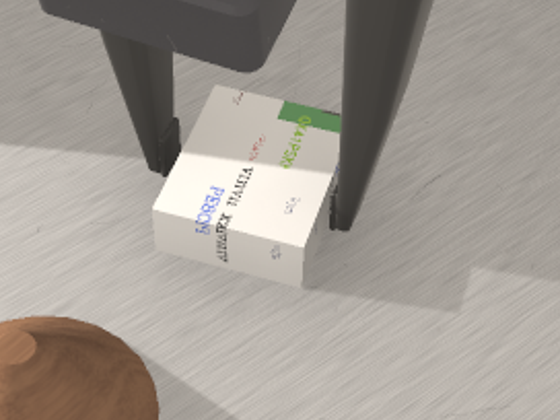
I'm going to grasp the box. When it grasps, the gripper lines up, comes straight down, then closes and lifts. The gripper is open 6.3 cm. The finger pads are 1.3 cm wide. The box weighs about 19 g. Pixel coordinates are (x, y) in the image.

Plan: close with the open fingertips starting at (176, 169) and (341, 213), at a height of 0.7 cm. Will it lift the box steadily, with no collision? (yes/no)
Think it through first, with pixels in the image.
Way in: clear.
The fingers overlap it by 1.5 cm from their tips.
Width at the pads: 5.3 cm
Once gripped, the pads press on it head-on.
Weight: about 19 g
Center of mass: (257, 182), 0.1 cm horizontally from the middle of where it's gripped
The pads can hold that.
Answer: yes
